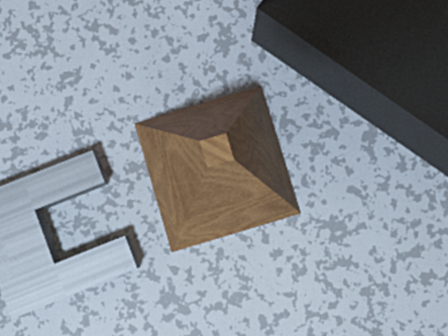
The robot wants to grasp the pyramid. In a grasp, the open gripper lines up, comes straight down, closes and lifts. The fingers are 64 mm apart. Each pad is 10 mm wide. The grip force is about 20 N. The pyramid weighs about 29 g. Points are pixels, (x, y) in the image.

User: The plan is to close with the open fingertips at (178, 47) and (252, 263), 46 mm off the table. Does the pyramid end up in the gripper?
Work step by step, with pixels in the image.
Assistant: Way in: clear.
The fingers overlap it by 14 mm from their tips.
Width at the pads: 15 mm
Once gripped, the pads press on it about 15° from head-on.
Weight: about 29 g
Center of mass: (217, 163), 0 mm horizontally from the middle of where it's gripped
The pads can hold that.
Answer: Yes.
